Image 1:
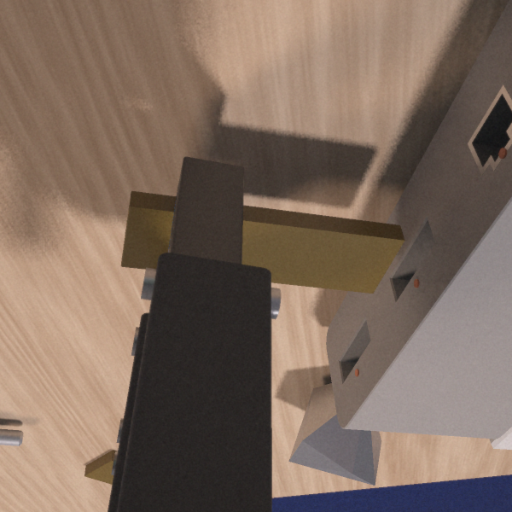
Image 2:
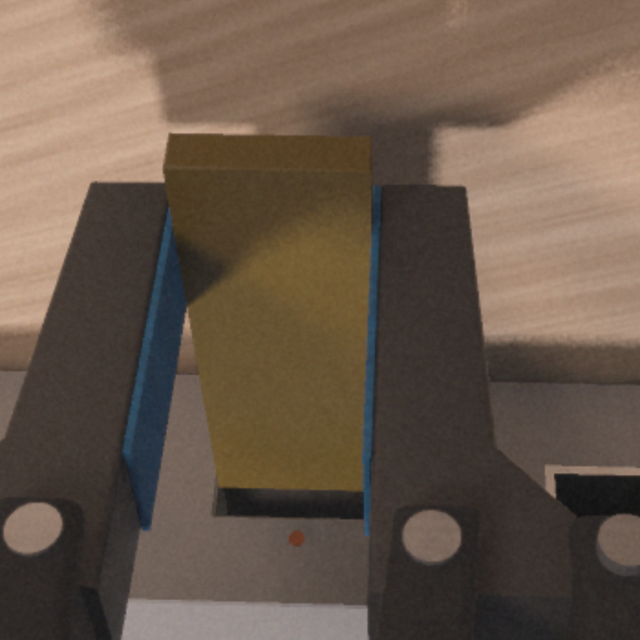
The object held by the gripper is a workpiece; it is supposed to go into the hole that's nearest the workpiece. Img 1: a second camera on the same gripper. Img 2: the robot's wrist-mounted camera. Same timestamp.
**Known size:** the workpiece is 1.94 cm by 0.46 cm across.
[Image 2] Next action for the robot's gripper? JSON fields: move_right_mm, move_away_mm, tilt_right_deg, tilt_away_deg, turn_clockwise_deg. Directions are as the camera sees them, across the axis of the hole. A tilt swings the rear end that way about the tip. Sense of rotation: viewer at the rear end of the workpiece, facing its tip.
{"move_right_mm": 0.2, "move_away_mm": 0.7, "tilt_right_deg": 0, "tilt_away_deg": 0, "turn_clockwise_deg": 0}
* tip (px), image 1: (386, 260)
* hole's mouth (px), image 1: (410, 260)
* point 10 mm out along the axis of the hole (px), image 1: (370, 256)
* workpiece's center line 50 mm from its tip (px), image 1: (171, 235)
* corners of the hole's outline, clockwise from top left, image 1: (426, 219), (433, 241), (396, 300), (390, 278)
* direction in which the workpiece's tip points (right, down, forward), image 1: [0.98, 0.12, 0.18]
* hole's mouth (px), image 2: (300, 492)
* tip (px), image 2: (297, 473)
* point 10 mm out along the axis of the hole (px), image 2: (296, 452)
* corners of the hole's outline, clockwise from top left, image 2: (219, 467), (383, 471), (382, 518), (214, 513)
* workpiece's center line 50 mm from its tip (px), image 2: (274, 219)
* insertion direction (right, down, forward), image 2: [0.01, 0.66, 0.75]
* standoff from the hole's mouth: 6.1 mm
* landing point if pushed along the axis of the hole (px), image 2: (299, 497)
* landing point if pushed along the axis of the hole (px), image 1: (411, 263)
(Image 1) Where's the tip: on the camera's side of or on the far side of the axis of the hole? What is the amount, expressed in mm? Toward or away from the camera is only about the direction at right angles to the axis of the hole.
camera's side, 0.4 mm
